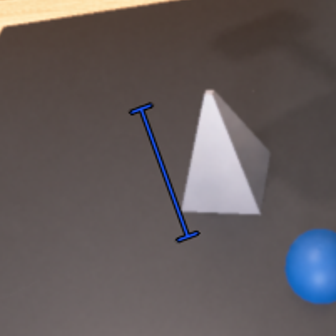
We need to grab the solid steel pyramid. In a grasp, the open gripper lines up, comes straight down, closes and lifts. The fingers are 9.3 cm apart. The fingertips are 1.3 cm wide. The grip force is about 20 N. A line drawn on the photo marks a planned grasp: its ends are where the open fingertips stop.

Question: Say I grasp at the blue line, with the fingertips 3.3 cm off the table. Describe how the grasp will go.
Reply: The fingers miss it, and close on air.
